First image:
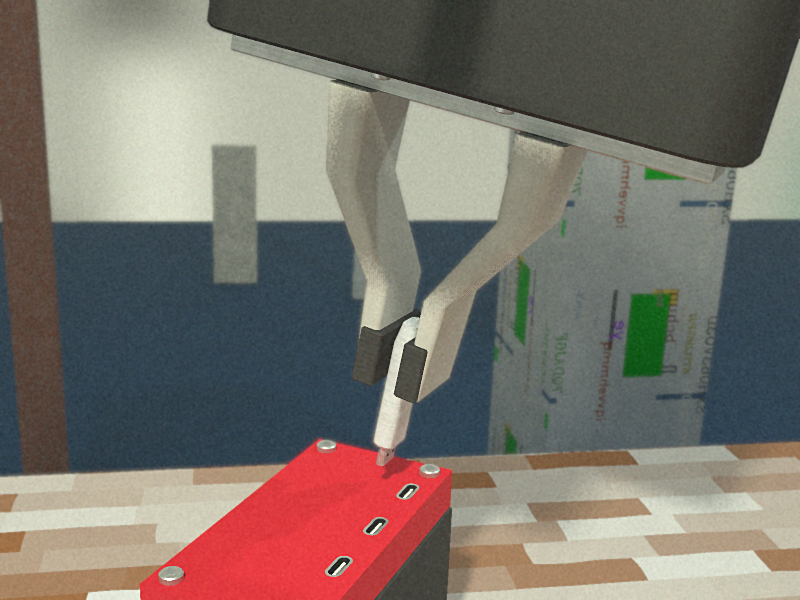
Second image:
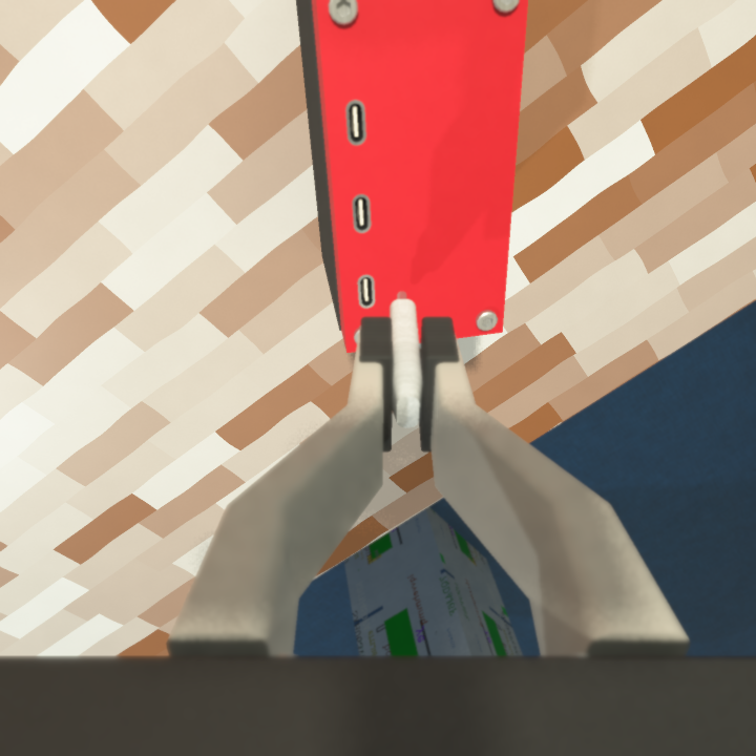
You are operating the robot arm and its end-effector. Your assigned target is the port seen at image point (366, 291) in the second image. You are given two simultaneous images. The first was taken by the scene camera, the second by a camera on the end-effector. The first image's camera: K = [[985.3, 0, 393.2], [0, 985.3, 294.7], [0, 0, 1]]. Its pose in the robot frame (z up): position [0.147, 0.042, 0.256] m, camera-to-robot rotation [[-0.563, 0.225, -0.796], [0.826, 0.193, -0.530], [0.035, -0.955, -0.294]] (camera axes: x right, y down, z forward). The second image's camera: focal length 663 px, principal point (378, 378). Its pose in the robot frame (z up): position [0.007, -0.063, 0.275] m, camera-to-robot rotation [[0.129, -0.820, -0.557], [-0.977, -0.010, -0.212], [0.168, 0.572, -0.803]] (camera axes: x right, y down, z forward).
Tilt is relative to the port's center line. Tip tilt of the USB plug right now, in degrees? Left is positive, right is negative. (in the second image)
-9°
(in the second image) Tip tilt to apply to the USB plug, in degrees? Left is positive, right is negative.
+9°
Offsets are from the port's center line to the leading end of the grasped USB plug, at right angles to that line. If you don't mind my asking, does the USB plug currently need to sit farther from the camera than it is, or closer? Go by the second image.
closer
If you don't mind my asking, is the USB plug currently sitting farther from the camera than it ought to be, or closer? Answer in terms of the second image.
farther
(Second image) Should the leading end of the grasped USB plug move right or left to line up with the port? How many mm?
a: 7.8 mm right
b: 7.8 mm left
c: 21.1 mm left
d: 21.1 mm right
b
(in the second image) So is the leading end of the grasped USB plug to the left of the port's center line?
No
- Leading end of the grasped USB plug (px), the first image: (384, 460)
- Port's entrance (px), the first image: (407, 491)
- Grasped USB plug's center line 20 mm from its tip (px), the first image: (397, 401)
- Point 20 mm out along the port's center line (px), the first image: (410, 430)
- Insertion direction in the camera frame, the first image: [-0.03, 0.96, 0.29]
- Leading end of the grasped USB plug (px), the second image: (401, 304)
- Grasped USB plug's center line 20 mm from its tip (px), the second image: (404, 345)
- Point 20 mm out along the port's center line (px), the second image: (378, 329)
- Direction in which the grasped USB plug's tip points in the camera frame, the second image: [0.00, -0.59, 0.81]
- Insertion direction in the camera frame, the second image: [-0.17, -0.57, 0.80]
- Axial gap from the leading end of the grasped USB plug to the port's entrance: 7.8 mm
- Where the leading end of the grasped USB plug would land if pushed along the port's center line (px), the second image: (396, 290)
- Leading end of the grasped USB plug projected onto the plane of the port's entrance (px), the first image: (383, 484)
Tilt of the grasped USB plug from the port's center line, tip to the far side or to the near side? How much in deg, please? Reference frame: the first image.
3° to the far side
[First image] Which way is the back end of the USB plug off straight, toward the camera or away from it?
Toward the camera, by 3°.
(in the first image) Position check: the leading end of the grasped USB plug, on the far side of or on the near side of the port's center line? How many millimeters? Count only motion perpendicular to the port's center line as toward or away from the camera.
4.0 mm to the far side
